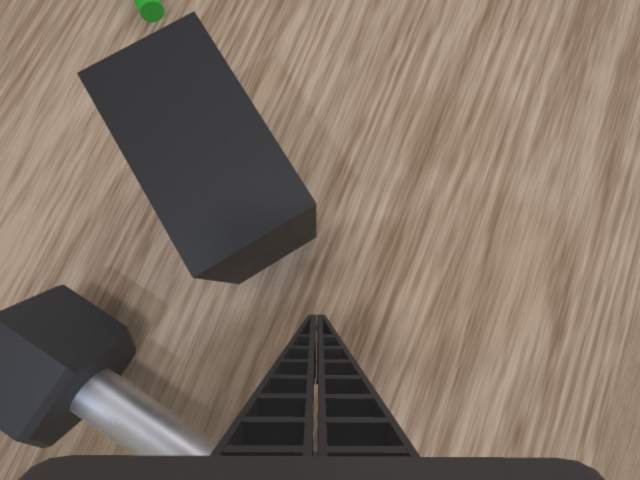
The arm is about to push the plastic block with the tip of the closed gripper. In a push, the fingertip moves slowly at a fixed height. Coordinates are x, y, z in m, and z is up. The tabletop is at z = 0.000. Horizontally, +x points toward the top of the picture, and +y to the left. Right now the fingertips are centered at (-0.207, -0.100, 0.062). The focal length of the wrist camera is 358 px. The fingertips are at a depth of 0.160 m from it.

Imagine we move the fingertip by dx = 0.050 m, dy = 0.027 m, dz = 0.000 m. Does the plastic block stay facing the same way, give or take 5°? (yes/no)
yes

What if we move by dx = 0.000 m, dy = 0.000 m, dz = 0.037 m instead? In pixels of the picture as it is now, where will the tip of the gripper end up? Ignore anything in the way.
(316, 343)

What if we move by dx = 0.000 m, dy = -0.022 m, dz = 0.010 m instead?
(369, 335)

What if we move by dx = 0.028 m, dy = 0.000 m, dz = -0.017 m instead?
(316, 272)
